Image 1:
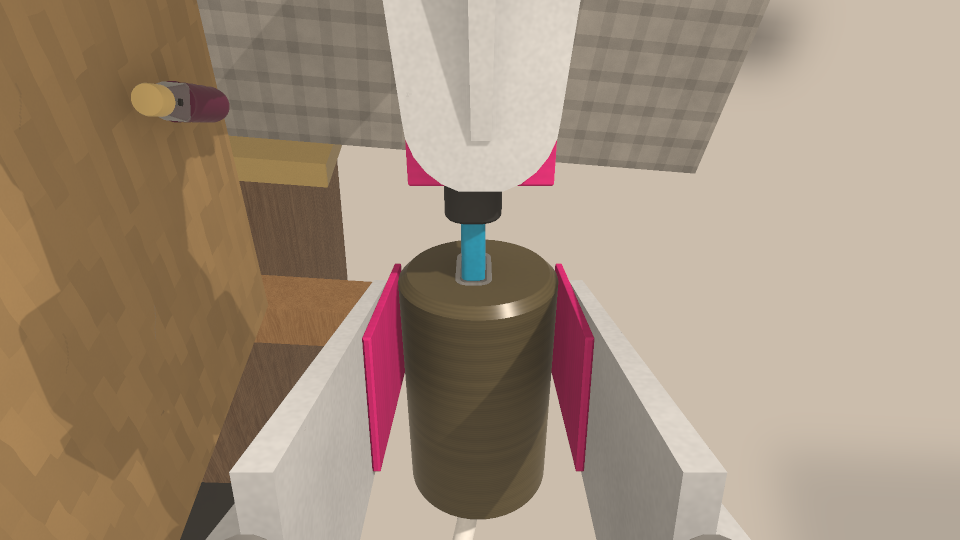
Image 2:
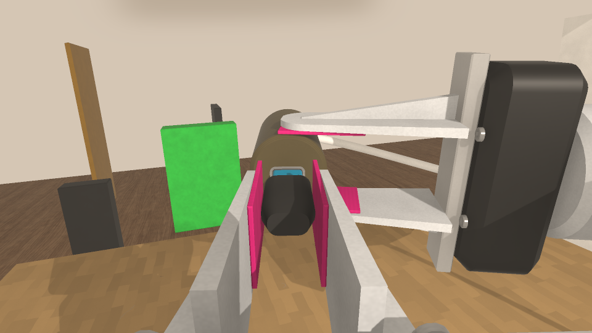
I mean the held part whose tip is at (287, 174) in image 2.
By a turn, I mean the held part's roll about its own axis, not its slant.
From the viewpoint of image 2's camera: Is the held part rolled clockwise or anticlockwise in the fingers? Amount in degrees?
0°
